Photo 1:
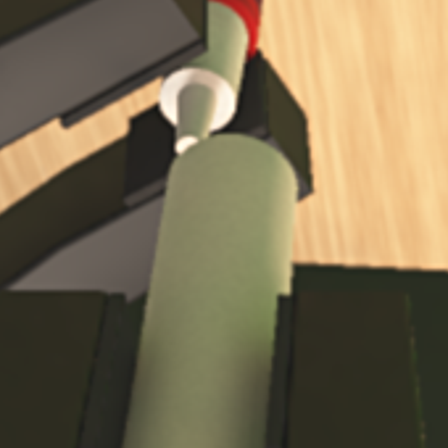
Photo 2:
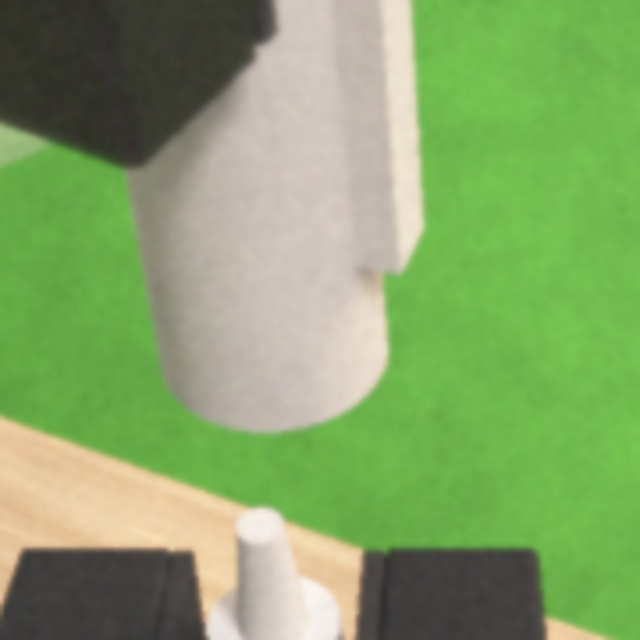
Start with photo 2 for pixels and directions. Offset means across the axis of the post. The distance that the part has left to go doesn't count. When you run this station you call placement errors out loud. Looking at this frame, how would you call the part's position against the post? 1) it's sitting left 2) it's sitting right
2

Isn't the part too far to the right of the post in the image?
Yes

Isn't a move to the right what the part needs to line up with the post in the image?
No

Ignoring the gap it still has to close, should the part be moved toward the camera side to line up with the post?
Yes

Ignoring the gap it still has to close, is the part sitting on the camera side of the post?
No
